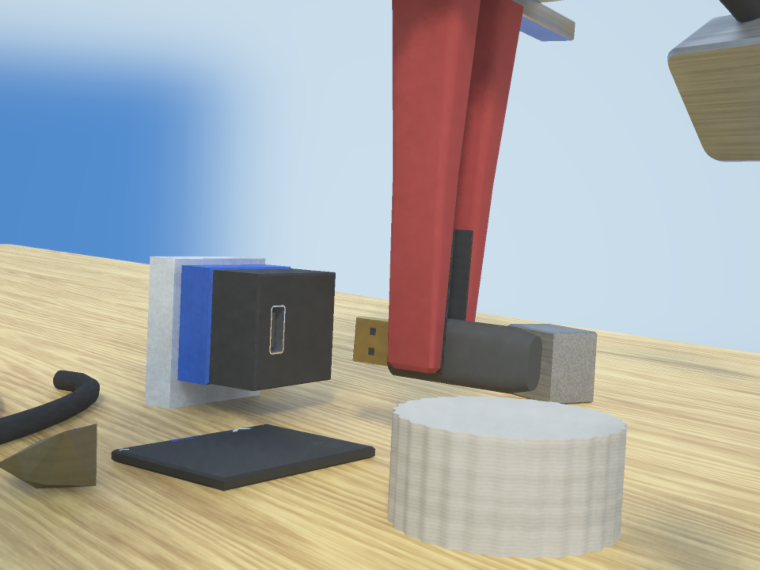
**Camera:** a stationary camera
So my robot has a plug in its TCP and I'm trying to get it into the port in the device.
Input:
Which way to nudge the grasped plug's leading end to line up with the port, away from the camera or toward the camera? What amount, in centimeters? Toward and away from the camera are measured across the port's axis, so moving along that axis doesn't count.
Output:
Toward, 0.39 cm
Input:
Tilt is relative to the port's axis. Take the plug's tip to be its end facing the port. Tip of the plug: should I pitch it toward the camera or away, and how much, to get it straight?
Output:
Away, 4°
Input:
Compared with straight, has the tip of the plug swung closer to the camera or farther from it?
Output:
closer
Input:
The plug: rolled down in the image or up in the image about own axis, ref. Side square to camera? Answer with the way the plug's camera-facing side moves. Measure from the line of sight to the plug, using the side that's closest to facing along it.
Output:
Down
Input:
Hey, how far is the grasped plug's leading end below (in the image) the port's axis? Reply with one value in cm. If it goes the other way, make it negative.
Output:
-0.04
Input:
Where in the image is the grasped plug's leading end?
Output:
x=358, y=338
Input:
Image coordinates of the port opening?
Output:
x=277, y=329
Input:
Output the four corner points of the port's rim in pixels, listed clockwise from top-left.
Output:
x=272, y=307, x=284, y=306, x=282, y=351, x=270, y=353
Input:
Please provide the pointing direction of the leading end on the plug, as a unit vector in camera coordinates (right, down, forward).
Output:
[-0.85, -0.09, 0.52]
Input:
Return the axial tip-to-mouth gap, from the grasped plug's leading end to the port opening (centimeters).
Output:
2.51 cm
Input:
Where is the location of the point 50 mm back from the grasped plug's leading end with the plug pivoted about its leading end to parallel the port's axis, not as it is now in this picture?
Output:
x=524, y=359
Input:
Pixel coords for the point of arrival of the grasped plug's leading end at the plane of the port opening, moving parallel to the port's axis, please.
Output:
x=286, y=329
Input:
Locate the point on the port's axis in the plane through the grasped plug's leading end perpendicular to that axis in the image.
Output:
x=349, y=339
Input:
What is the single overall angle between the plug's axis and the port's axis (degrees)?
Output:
4°
